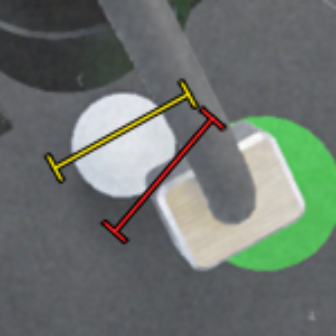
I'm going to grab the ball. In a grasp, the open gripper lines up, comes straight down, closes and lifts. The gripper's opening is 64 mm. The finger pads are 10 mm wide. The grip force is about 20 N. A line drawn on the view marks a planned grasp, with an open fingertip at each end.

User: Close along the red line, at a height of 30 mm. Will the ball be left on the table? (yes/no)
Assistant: yes
